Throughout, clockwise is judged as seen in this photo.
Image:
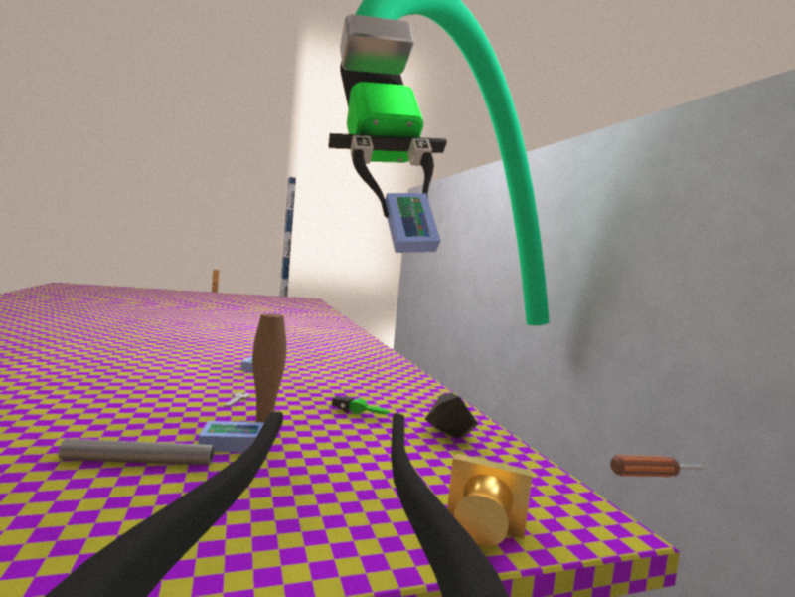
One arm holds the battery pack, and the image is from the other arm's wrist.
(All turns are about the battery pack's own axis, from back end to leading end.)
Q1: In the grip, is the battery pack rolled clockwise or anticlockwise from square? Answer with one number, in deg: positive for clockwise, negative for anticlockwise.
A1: 0
